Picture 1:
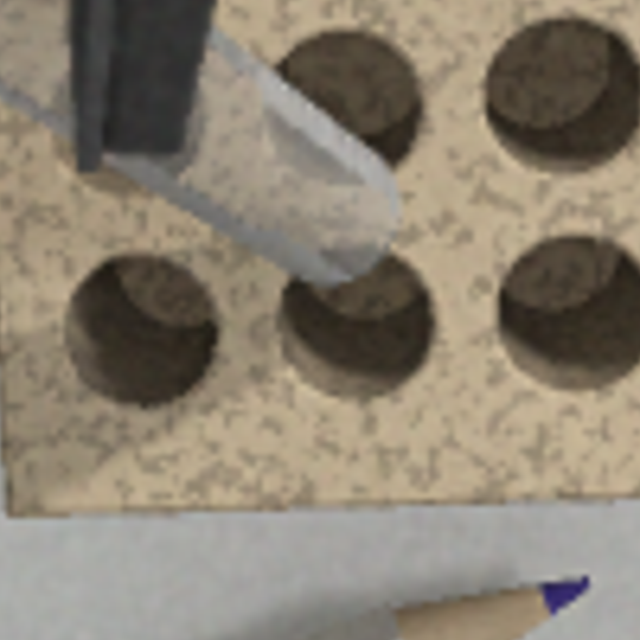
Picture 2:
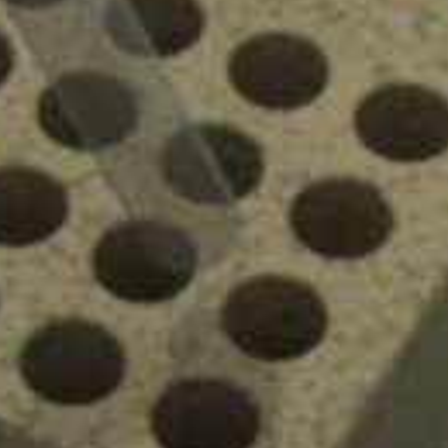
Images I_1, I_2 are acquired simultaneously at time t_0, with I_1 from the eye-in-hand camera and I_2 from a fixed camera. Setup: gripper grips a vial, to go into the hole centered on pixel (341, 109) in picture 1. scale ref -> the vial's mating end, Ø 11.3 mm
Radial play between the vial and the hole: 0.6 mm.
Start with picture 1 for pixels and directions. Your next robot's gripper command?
Tilt the vial's back end 13.6° right and 16.5° toward the bottom of the picture, pivoting on its leading end. Shift the vial 7 mm toward the top of the picture. Then slide it straight in.
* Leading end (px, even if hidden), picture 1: (331, 213)
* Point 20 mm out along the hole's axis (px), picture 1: (334, 130)
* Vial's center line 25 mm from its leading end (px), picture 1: (237, 147)
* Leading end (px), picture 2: (198, 235)
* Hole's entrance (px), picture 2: (144, 260)
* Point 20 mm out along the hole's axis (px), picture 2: (149, 145)
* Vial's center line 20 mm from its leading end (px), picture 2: (138, 131)
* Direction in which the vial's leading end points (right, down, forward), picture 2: [0.38, 0.47, 0.80]
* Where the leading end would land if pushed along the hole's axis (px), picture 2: (194, 289)
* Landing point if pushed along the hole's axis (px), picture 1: (335, 200)

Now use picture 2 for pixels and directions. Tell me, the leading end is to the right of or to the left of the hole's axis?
Right
